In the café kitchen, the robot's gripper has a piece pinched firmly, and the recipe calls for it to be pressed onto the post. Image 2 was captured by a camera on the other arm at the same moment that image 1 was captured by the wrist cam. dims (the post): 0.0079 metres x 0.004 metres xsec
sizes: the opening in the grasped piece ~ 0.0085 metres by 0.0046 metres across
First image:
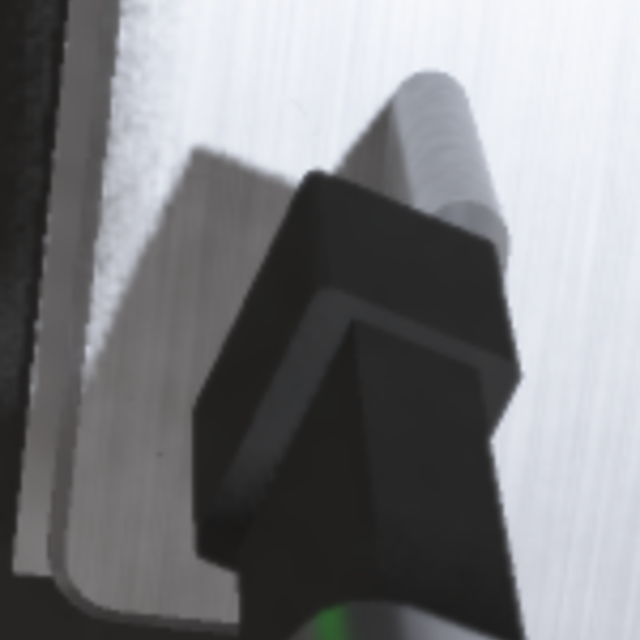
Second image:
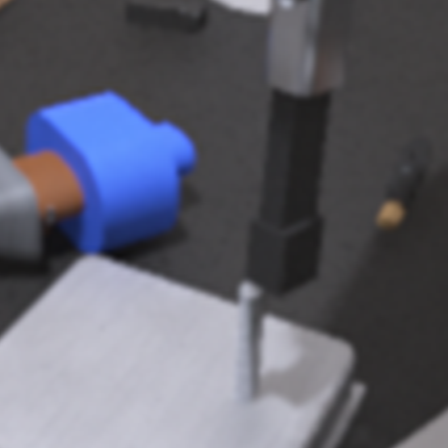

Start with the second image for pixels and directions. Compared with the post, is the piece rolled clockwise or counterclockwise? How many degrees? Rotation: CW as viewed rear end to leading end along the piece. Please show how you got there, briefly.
Across its leading end, its midline runs from [263, 270] to [299, 289]
Matched to the post, that would run from [260, 273] to [302, 286]
So it's rolled about 17° clockwise
Answer: clockwise, 17 degrees
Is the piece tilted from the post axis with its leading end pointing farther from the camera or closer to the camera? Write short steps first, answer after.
If it were straight, the piece would be seen about 53° from end-on
It's seen about 61° from end-on
Its rear end leans 61 - 53 = 8° farther from the camera, so its leading end points closer to the camera
Answer: closer
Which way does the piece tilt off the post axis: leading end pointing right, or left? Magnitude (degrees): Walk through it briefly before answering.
Leading end at [281, 279]
50 mm back along its center line: [307, 46]
If it were straight, that would be at [300, 58]
The difference has a component of 6.0 px right
At about 5.44 px/mm, that's 6.0 / 5.44 = 1.1 mm
Its rear end leans asin(1.1 / 50) = 1° that way, so its leading end points left
Answer: left, 1 degree
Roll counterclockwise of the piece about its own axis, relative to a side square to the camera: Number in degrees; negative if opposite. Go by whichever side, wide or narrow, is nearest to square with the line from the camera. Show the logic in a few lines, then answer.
Across its leading end, its midline runs from [263, 270] to [299, 289]
Square to the camera, that would run from [258, 276] to [304, 283]
So it's rolled about 36° clockwise
Answer: -36
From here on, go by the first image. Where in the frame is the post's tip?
[458, 288]
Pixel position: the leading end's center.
[342, 331]
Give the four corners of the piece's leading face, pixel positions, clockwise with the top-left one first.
[308, 161], [502, 242], [375, 495], [185, 418]
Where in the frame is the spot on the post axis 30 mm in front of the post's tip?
[506, 488]
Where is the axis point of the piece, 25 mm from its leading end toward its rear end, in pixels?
[368, 579]
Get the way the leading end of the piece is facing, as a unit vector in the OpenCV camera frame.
[-0.02, -0.45, 0.89]
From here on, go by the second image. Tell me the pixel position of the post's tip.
[254, 285]
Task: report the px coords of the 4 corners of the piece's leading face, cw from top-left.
[242, 280], [283, 260], [319, 278], [278, 299]
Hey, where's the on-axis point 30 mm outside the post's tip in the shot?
[263, 159]
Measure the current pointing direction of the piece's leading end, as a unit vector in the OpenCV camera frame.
[-0.05, 0.94, 0.32]
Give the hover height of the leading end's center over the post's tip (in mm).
2.1 mm
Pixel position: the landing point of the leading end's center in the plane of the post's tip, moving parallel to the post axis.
[280, 288]
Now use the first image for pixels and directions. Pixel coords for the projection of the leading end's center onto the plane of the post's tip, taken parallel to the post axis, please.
[341, 319]
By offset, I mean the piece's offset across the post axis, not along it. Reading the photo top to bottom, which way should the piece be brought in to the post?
Toward the top
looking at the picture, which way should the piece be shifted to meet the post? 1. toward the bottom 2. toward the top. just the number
2
